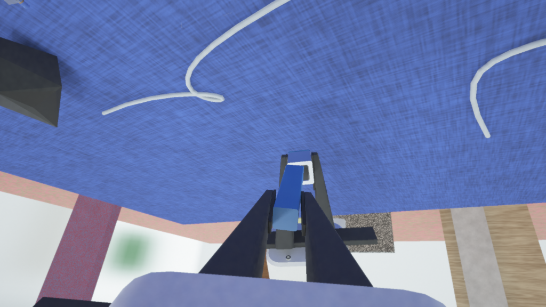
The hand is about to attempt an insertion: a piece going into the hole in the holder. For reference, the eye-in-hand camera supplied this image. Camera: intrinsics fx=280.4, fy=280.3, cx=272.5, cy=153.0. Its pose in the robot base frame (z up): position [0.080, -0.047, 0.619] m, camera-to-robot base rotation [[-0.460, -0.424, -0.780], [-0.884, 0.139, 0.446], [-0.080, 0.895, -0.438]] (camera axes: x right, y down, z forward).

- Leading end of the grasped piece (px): [294, 173]
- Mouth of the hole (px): [300, 173]
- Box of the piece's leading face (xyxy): [285, 164, 304, 182]
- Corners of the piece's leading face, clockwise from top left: [285, 164], [304, 165], [302, 182], [285, 180]
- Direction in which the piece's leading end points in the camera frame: [0.15, -0.31, 0.94]
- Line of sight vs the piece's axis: 23°
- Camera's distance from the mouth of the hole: 21.6 cm
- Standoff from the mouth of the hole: 25 mm
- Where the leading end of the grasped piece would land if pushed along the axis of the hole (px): [294, 160]
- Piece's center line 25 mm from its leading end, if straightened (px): [294, 189]
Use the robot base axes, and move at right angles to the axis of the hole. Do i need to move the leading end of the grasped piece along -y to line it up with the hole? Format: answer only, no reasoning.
Yes
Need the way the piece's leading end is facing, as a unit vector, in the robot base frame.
[-0.67, 0.24, -0.70]
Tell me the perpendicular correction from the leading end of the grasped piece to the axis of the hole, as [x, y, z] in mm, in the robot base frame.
[-8.6, -1.7, 7.2]
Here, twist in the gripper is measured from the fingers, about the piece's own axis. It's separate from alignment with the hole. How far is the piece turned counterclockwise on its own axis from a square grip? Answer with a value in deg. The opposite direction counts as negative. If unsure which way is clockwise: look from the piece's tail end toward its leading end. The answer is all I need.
0
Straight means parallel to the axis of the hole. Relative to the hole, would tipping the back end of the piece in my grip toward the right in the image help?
Yes
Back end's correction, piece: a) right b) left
a
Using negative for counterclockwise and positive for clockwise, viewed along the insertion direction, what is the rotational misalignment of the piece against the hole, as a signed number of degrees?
+9°
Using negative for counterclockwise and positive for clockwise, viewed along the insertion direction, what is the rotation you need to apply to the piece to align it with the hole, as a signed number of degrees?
-9°
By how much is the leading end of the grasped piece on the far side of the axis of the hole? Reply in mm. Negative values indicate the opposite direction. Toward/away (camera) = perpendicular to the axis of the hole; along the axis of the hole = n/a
-10
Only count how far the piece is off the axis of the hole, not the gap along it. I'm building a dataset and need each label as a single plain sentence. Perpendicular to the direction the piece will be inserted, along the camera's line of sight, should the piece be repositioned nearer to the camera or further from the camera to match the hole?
It should be repositioned further from the camera.
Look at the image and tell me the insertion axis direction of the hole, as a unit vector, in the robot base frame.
[-0.64, 0.31, -0.70]
